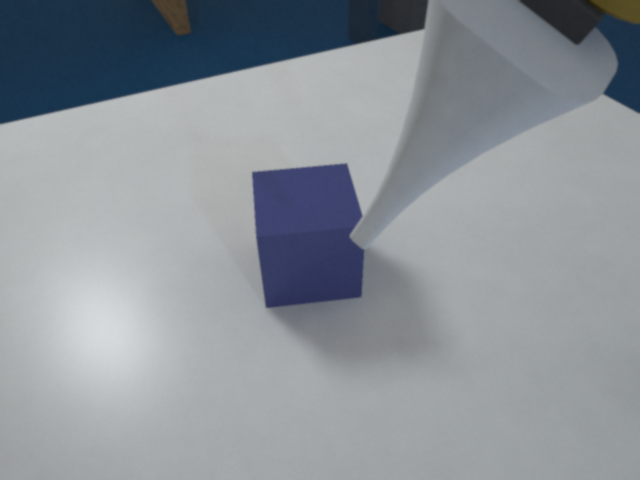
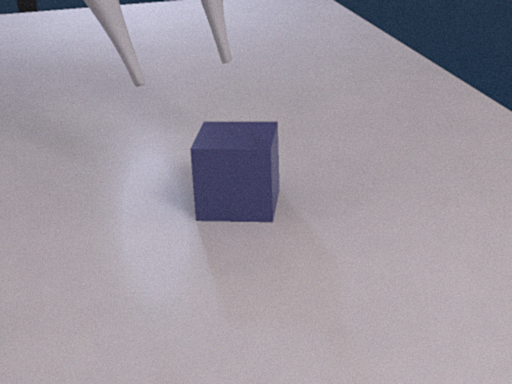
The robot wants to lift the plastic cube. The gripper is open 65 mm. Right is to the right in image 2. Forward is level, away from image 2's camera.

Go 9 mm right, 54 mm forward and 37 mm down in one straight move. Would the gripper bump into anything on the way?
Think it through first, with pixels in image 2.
Path of the gripper's tip: (185, 73) to (207, 101)
Height above the table: 76 mm to 38 mm
Nothing is in the way.
Answer: No
